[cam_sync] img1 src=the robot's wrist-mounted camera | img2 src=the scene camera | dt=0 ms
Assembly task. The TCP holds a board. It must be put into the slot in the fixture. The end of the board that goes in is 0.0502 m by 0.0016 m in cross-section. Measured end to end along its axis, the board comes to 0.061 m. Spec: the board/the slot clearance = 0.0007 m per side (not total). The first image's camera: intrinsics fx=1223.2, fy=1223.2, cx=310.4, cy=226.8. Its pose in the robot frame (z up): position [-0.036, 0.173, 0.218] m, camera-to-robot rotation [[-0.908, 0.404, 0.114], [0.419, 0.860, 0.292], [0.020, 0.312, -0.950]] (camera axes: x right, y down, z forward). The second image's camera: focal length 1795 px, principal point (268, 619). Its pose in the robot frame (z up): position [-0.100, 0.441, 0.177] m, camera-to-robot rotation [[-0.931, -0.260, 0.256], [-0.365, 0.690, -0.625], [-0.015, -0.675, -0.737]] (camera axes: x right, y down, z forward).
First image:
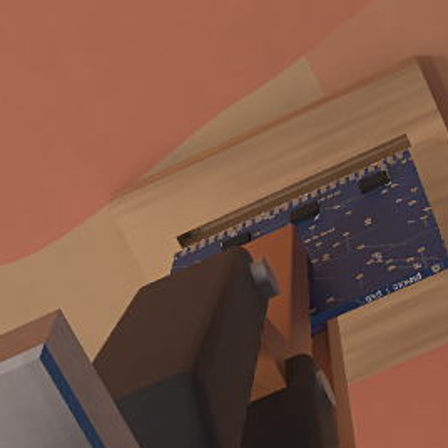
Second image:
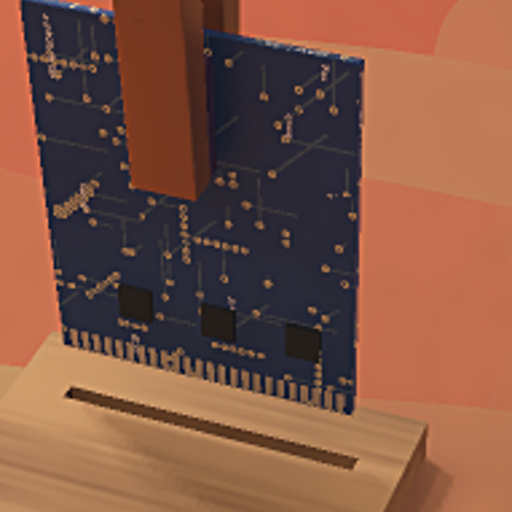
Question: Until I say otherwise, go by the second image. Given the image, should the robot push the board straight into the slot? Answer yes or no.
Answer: Yes. It's lined up and straight, so push it straight in.
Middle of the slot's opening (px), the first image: (292, 192)
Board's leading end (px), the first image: (291, 204)
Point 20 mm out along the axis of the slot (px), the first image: (293, 222)
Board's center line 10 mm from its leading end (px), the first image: (292, 221)
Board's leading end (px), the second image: (206, 377)
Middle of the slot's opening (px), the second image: (208, 427)
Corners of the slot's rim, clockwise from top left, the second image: (70, 386), (358, 458), (352, 470), (63, 396)
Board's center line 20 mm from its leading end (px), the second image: (201, 276)
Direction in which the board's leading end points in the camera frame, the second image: [0.02, 0.67, 0.74]
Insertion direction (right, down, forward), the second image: [0.01, 0.68, 0.74]
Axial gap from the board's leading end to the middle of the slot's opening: 10 mm
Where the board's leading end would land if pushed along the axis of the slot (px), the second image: (209, 425)
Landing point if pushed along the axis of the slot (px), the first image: (291, 190)
